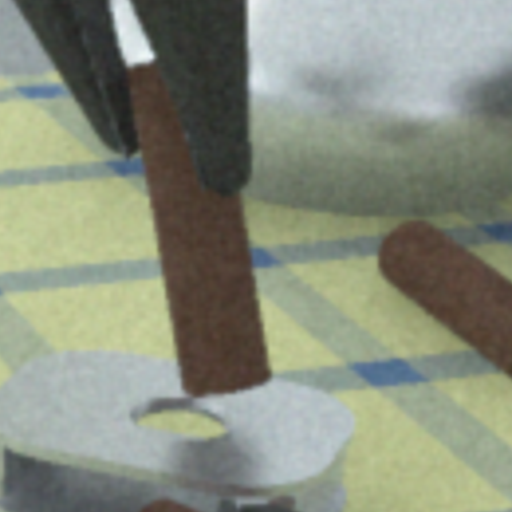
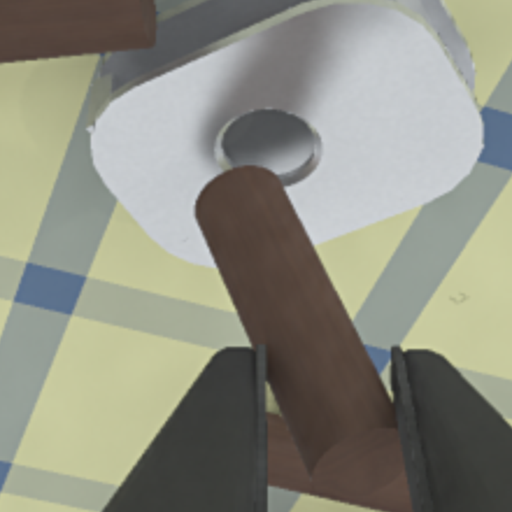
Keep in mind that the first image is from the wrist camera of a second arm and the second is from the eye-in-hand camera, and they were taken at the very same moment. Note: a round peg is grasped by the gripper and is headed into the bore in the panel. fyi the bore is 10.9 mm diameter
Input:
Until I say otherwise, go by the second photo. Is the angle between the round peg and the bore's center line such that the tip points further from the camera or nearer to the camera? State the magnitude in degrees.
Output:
1 degree further
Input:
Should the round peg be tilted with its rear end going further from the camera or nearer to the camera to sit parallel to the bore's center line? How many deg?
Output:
1 degree further
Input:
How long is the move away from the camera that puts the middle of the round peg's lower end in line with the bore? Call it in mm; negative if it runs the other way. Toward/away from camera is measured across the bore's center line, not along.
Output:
-3.9
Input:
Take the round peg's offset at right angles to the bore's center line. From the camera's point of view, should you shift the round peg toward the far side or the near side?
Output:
The near side
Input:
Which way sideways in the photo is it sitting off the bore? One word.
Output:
left
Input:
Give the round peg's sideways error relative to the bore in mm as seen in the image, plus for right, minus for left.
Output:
-3.3 mm
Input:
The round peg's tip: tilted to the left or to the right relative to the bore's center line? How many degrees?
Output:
19 degrees left
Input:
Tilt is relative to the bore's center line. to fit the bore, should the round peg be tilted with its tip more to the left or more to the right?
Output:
right
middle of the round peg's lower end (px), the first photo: [227, 385]
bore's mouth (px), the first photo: [181, 418]
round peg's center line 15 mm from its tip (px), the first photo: [206, 264]
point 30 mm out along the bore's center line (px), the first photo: [200, 183]
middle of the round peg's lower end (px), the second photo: [238, 201]
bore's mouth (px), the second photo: [268, 150]
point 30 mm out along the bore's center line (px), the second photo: [267, 348]
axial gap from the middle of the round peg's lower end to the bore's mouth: 4.6 mm
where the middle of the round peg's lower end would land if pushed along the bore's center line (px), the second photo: [239, 174]
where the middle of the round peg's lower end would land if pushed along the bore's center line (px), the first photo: [224, 420]
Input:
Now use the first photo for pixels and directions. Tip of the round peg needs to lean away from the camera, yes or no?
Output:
Yes
